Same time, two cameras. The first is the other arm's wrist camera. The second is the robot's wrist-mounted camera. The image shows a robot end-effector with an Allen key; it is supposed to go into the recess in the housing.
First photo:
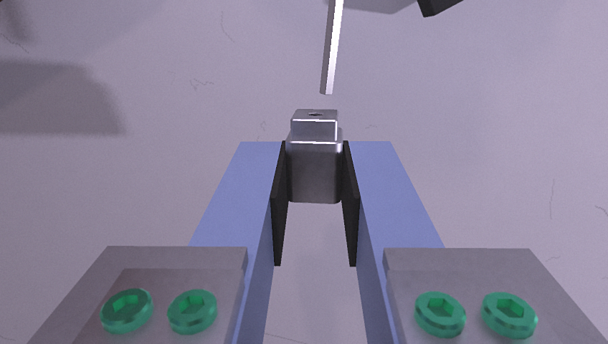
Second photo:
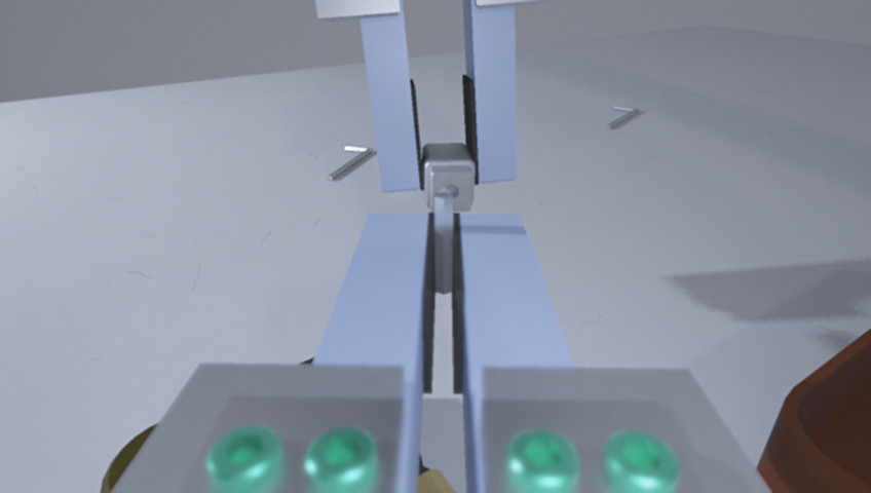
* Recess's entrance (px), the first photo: (315, 113)
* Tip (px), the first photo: (325, 93)
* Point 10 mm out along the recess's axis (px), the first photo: (315, 77)
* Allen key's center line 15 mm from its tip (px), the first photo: (332, 33)
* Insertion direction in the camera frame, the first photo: [0.00, 0.93, 0.37]
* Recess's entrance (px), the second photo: (451, 192)
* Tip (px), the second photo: (444, 193)
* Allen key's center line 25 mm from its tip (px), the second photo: (444, 227)
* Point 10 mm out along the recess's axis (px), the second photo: (455, 206)
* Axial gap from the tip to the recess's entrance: 6.1 mm
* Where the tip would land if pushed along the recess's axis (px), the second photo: (442, 185)
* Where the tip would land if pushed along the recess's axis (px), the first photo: (325, 116)
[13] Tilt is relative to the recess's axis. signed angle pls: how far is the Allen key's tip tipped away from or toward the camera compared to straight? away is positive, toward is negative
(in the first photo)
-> +4°
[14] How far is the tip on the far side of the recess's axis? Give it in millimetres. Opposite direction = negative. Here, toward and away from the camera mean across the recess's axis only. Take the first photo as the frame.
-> -2.4
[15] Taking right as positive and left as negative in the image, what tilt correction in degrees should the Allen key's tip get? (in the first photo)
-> 5°
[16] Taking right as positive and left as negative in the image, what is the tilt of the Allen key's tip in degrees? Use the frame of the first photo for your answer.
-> -5°
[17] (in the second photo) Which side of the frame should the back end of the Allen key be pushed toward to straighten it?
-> Right
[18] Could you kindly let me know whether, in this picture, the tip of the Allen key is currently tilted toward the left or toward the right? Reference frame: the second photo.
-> The tip is tilted toward the right.
